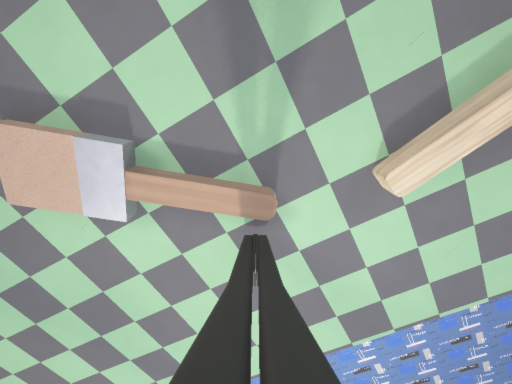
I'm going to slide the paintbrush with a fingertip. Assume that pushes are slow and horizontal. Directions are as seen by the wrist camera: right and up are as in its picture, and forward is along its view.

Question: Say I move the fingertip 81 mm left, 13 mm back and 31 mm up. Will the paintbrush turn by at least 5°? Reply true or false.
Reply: false
